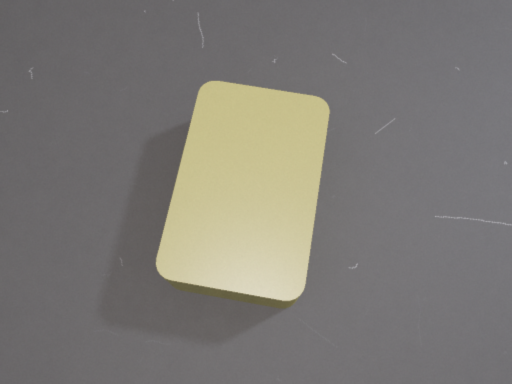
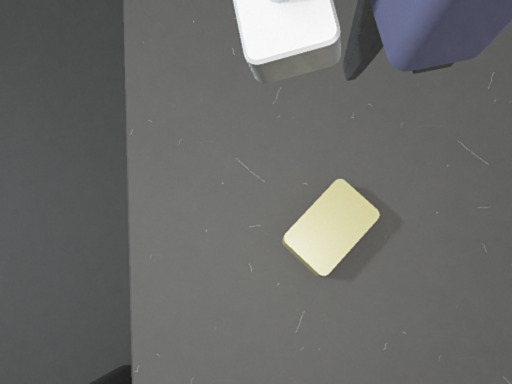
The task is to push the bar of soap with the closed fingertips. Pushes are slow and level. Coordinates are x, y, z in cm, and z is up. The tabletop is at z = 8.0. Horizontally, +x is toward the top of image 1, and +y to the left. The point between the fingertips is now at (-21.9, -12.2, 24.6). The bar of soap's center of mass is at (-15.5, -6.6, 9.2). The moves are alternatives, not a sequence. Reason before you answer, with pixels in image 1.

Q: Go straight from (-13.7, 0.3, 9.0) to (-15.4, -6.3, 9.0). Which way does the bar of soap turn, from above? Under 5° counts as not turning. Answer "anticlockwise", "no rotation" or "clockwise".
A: Center of mass: (248, 192)
Path: (86, 152) to (240, 192)
The line of the push goes through the center of mass.
That leaves almost no lever to turn it.
Answer: no rotation

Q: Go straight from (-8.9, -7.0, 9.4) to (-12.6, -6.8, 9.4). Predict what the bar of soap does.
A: Center of mass: (248, 192)
Path: (258, 53) to (253, 126)
The line of the push goes through the center of mass.
That leaves almost no lever to turn it.
Answer: It slides along with almost no turn.
